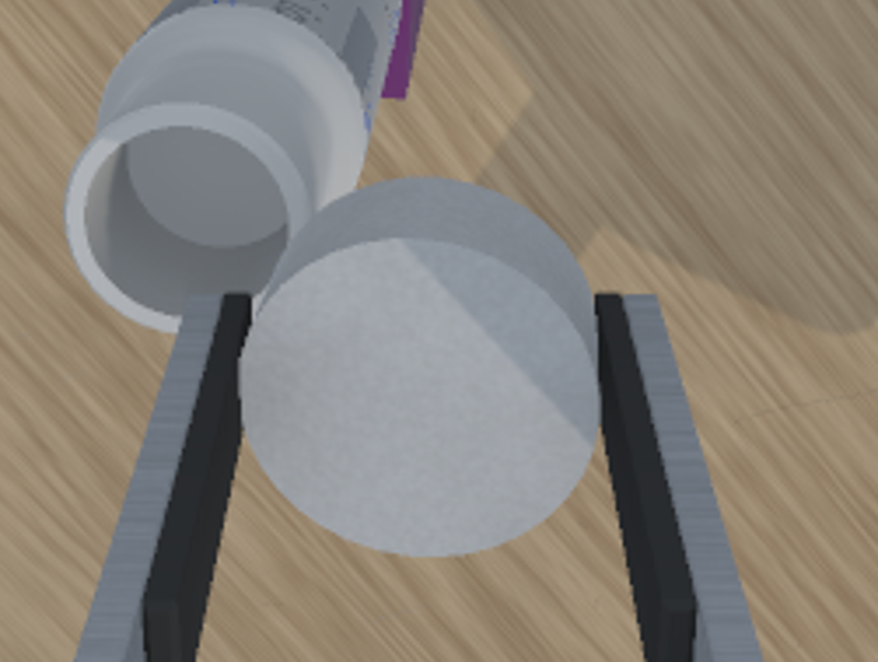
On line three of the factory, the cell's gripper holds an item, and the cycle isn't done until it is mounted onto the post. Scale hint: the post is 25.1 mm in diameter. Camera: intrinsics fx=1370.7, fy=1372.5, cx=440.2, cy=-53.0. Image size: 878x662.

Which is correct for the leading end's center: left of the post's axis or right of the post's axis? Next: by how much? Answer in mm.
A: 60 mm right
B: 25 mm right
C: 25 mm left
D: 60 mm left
B
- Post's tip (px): (186, 223)
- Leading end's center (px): (430, 327)
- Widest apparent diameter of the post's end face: 242 px
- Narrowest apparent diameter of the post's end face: 220 px
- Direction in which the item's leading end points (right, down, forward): [0.10, -0.27, 0.96]
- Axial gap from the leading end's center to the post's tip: 13 mm
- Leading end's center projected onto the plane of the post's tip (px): (437, 261)
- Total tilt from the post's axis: 4 degrees
